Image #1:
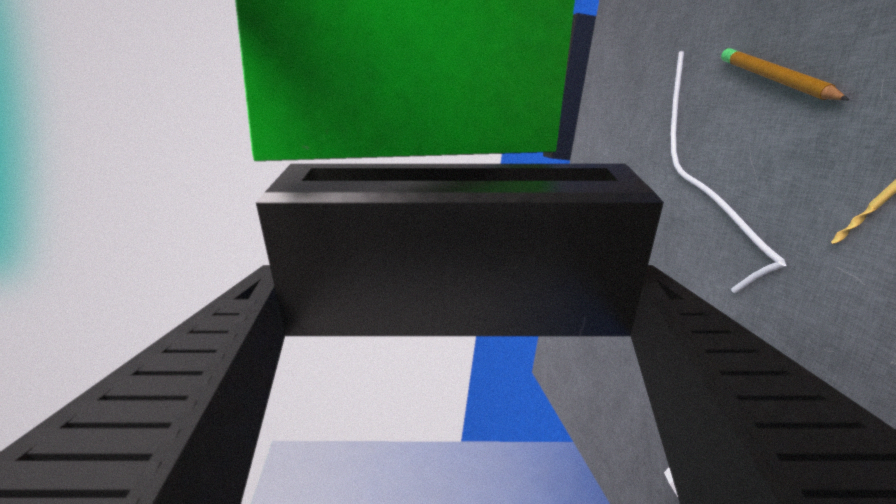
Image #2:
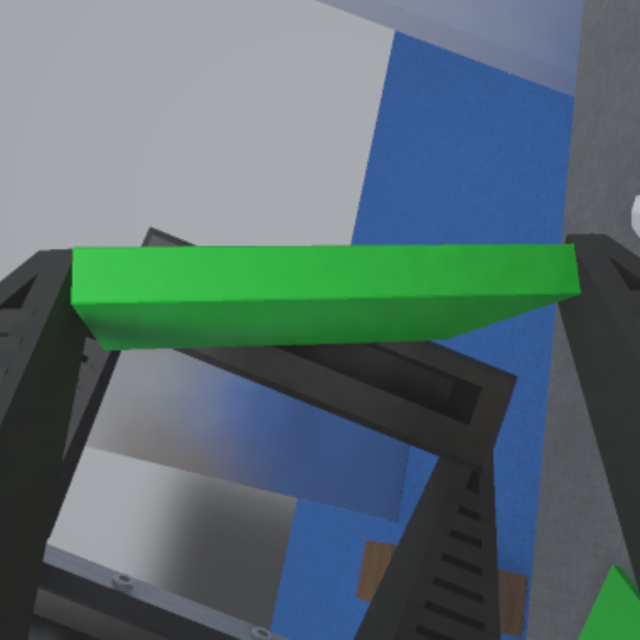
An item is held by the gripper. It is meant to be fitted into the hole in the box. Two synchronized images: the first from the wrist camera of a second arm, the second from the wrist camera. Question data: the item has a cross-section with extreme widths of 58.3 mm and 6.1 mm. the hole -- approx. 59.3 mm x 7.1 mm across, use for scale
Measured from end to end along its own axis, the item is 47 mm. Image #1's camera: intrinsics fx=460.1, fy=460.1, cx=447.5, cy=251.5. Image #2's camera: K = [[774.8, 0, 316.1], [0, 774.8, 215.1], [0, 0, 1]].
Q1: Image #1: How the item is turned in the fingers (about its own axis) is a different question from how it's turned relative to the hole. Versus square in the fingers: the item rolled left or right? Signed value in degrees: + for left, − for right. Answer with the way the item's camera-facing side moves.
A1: -1
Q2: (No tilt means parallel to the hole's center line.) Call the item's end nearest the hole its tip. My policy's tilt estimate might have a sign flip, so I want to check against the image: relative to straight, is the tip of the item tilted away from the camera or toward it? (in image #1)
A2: The tip is tilted toward the camera.
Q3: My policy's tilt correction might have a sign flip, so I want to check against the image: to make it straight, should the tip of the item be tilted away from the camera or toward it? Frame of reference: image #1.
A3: The tip should be tilted away from the camera.
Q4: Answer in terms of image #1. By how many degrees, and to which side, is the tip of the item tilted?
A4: 3° to the left
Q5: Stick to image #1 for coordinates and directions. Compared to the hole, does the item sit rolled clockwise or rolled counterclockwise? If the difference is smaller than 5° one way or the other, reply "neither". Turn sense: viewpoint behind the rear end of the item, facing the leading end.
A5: Counterclockwise
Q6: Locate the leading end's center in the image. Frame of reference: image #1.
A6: [419, 153]
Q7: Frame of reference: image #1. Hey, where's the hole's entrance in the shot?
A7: [459, 174]
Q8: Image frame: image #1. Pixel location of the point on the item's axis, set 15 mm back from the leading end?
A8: [421, 68]
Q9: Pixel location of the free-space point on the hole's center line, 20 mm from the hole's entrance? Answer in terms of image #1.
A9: [460, 63]
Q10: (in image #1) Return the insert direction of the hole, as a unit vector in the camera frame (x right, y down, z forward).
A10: [0.00, 0.87, 0.49]
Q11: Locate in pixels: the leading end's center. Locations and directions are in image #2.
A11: [281, 327]
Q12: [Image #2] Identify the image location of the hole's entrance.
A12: [320, 343]
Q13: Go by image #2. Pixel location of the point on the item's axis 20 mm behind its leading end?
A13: [301, 308]
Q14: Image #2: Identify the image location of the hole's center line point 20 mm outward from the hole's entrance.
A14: [334, 344]
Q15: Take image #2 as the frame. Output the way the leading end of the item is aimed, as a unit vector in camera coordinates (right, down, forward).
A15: [-0.18, 0.27, 0.95]
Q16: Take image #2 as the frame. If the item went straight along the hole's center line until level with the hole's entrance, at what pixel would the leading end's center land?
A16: [280, 327]
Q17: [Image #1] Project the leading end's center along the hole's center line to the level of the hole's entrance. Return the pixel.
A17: [420, 174]
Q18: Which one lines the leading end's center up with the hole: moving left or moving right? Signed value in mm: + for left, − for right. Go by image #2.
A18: -7
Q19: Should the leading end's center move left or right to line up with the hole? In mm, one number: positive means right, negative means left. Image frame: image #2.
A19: 7
